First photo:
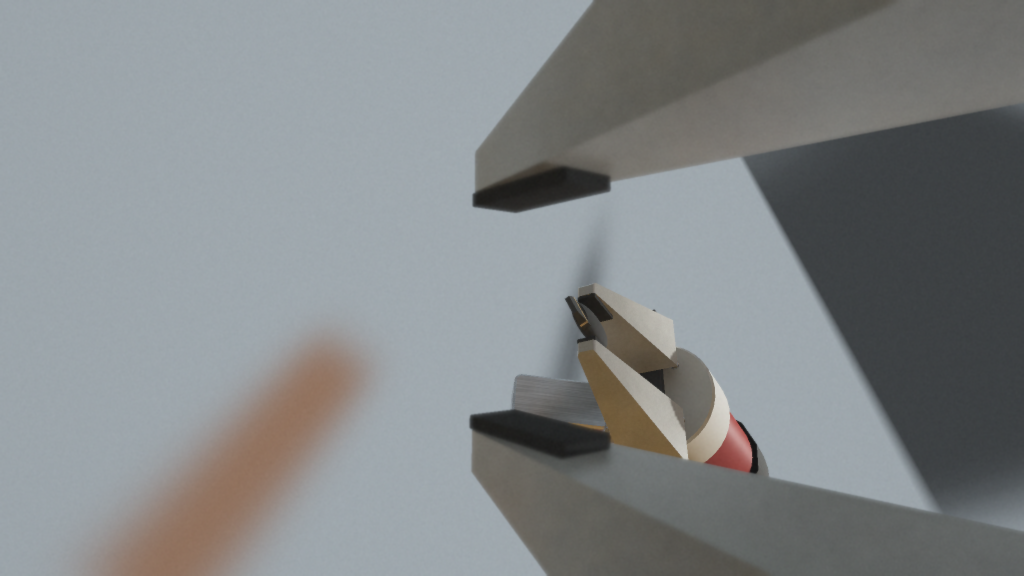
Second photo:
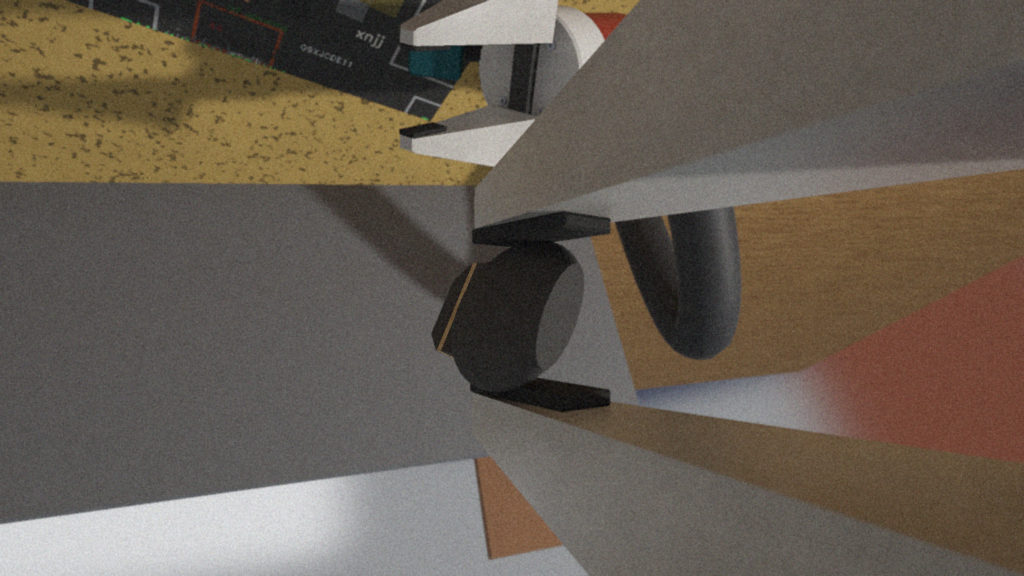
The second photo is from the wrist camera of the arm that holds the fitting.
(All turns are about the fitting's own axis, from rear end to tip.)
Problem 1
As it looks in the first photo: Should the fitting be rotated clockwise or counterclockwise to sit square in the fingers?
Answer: clockwise
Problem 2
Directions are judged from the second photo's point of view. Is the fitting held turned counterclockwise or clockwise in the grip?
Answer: clockwise
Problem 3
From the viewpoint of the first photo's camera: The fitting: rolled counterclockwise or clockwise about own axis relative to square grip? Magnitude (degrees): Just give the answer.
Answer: 24° counterclockwise
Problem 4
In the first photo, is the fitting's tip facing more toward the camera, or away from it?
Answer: toward
